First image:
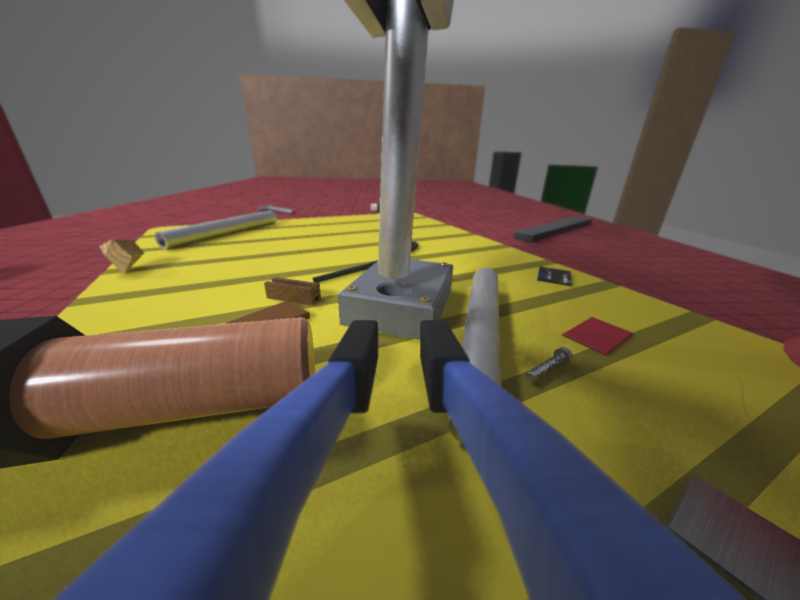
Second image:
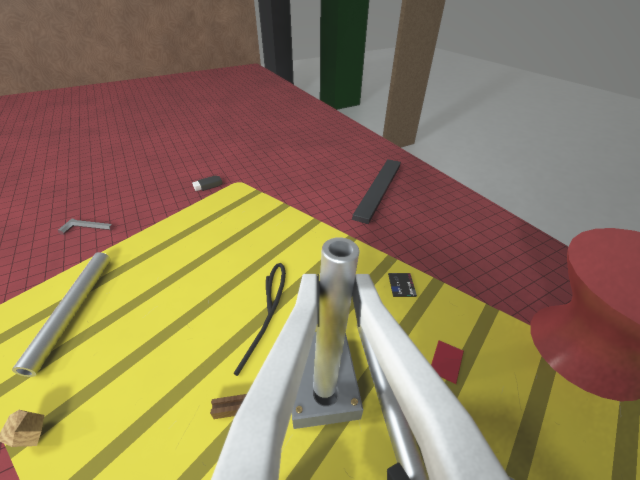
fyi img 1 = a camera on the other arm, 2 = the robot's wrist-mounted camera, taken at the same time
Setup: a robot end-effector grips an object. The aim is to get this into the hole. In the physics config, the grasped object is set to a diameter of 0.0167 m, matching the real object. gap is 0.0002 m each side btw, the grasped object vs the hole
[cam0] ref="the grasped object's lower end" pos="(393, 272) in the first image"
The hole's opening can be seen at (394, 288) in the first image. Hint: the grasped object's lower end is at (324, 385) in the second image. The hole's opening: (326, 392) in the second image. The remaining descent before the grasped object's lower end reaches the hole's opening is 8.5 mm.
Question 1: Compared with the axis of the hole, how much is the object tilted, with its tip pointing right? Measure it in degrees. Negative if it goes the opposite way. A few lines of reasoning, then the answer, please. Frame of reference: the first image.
Tip at (393, 272)
50 mm back along its center line: (399, 171)
If it were straight, that would be at (395, 171)
The difference has a component of 4.2 px right
At about 2.16 px/mm, that's 4.2 / 2.16 = 1.9 mm
Its tail end leans asin(1.9 / 50) = 2° that way, so its tip points left
Final answer: -2
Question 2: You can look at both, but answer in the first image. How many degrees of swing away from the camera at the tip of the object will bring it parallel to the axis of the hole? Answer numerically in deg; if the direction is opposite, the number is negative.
0
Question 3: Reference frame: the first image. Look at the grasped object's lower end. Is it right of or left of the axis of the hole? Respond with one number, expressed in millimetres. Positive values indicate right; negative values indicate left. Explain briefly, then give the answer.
Tip at (393, 272), hole at (394, 288)
Gap along the axis ≈ 8.5 mm
Pushed straight in, it lands at (393, 287)
Its miss has a component of 0.8 px left
Scale that way ≈ 1.84 px/mm
Offset = 0.8 / 1.84 = 0.4 mm
Final answer: -0.4
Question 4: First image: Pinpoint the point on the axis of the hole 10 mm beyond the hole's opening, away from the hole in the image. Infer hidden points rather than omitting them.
(394, 271)
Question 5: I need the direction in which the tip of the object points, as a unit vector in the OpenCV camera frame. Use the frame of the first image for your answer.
[-0.07, 0.90, 0.43]
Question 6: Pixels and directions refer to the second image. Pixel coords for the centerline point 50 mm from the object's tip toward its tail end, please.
(328, 348)
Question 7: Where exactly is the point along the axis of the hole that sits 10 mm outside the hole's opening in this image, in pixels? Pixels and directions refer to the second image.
(326, 386)
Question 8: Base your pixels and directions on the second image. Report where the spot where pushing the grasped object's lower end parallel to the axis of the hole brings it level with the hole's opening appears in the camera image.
(324, 390)
